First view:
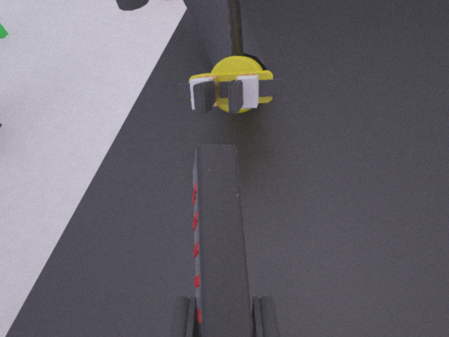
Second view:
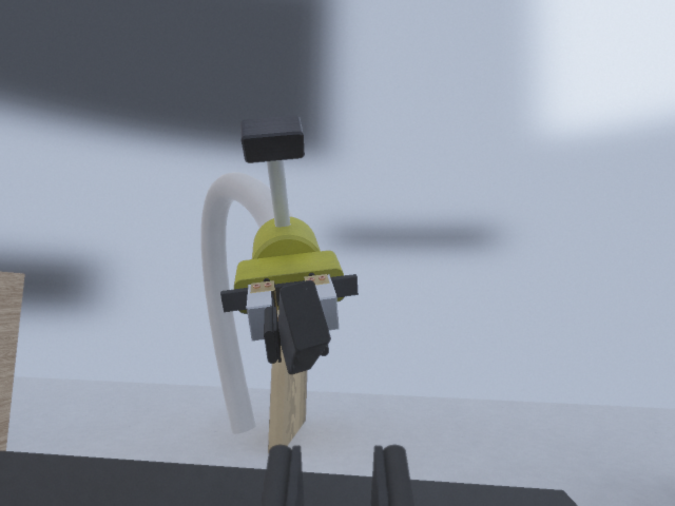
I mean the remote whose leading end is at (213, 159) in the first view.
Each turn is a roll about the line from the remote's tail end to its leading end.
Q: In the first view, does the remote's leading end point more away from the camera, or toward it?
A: away

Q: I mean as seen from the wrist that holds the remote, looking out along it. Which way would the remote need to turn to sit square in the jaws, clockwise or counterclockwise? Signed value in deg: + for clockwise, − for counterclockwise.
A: -8
